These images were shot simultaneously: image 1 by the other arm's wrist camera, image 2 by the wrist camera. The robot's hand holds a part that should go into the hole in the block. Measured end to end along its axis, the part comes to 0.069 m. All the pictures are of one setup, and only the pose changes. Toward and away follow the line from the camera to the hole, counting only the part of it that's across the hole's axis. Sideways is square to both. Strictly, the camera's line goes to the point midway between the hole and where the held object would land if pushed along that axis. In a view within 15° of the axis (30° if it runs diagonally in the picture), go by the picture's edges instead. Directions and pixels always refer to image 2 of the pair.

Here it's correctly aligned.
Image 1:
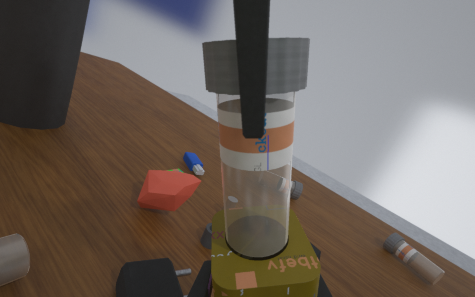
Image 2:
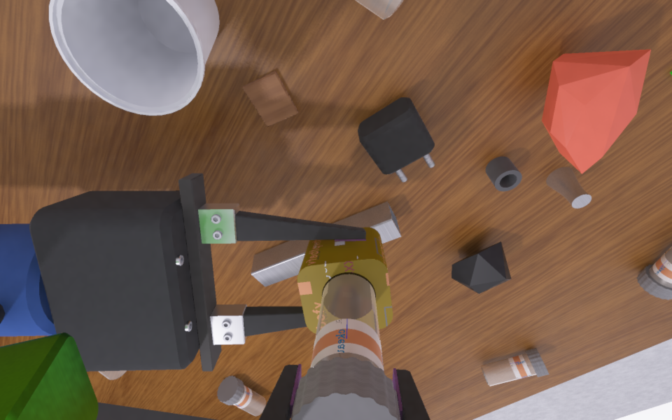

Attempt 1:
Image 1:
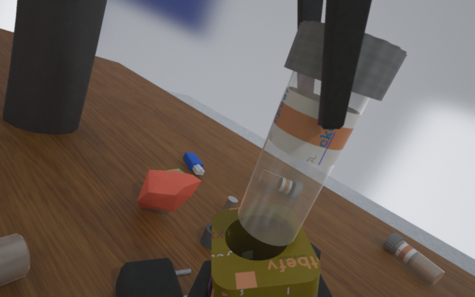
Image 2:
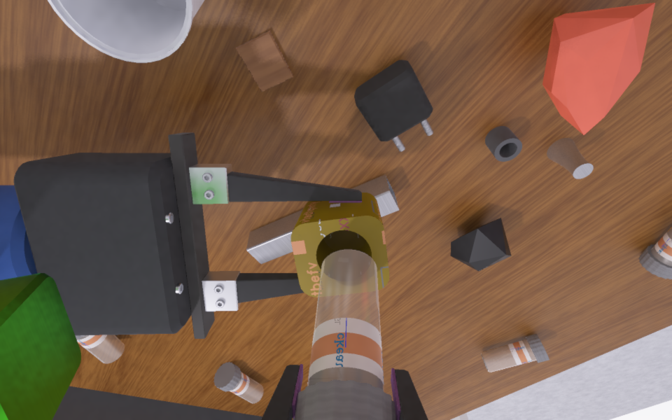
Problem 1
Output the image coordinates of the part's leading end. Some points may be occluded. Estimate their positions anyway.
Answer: [349, 268]
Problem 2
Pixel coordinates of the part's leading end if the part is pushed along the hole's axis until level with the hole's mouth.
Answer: [349, 264]
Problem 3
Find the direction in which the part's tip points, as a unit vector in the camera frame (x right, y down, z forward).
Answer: [0.05, -0.60, 0.80]

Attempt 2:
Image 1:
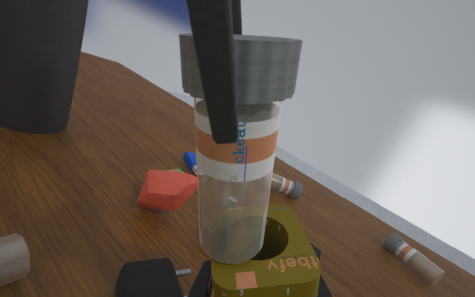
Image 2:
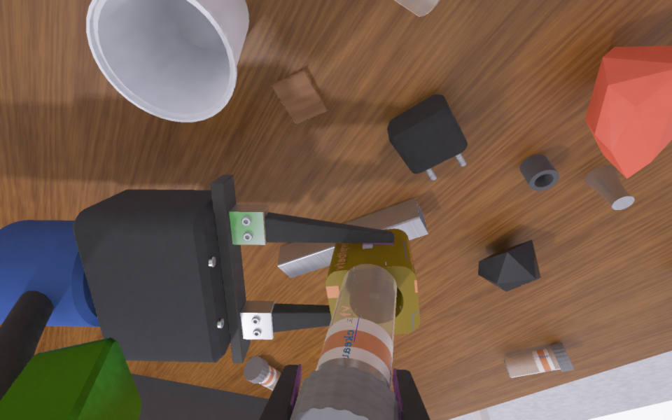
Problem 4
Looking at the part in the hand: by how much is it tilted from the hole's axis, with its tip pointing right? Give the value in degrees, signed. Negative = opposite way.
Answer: 5
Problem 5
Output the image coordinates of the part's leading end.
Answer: [369, 285]
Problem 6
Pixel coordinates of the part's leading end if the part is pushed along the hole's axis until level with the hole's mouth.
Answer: [369, 283]
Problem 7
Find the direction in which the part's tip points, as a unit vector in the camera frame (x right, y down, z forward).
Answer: [0.20, -0.42, 0.88]

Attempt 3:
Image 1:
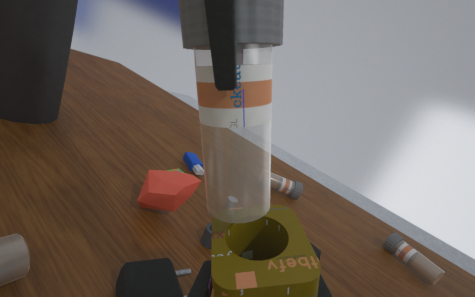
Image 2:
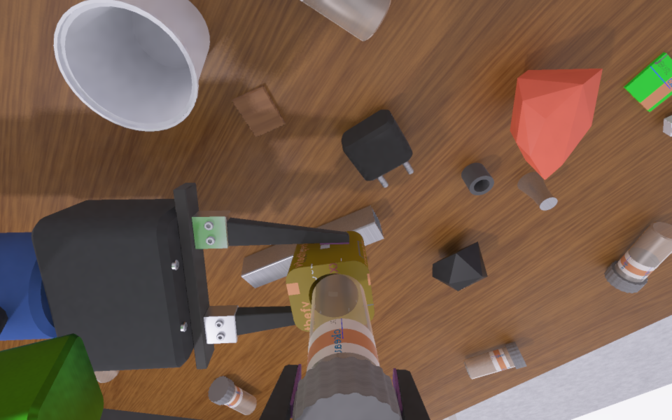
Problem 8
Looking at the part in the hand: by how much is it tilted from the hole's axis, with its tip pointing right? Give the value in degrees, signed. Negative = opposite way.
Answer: -2
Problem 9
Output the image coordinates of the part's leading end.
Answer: [338, 296]
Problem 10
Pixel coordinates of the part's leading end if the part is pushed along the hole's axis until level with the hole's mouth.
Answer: [338, 283]
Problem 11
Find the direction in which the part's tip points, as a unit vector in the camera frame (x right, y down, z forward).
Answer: [-0.03, -0.29, 0.96]

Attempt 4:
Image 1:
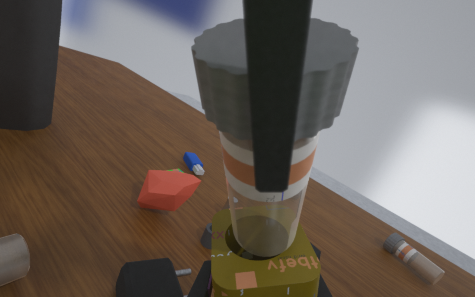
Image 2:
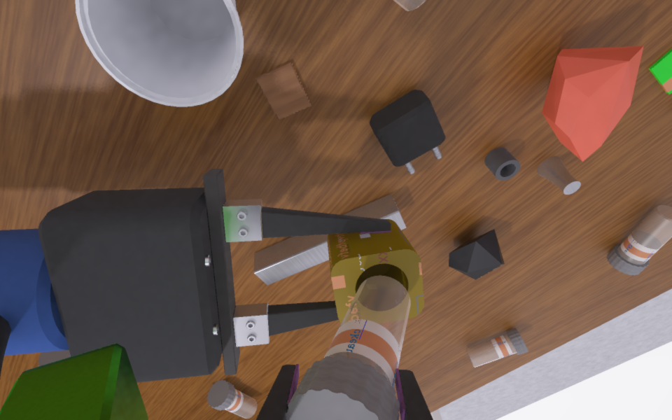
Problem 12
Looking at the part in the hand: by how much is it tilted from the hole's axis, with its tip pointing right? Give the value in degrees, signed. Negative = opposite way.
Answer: 20
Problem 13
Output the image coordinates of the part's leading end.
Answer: [383, 298]
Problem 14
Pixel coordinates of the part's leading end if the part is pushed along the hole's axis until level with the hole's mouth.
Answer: [381, 293]
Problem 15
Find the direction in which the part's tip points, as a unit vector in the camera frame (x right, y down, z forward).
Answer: [0.31, -0.29, 0.91]
